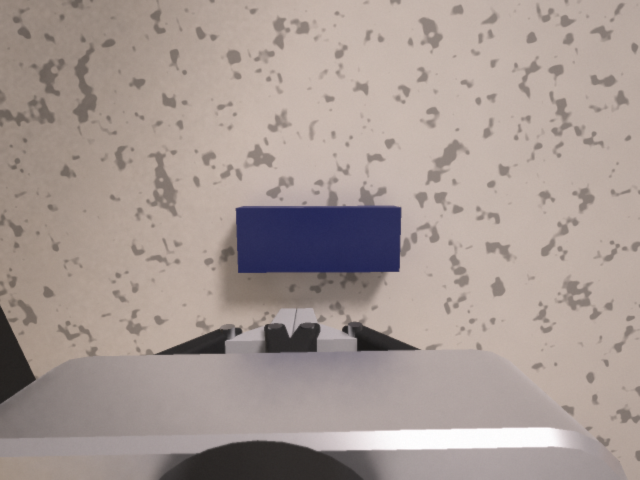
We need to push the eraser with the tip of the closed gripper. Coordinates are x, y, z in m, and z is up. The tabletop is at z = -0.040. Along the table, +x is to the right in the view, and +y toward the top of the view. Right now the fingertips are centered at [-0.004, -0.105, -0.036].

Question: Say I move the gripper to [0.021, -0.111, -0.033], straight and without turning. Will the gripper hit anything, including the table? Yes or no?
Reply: No

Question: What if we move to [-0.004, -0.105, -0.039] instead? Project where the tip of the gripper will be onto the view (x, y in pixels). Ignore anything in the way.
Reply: [297, 326]
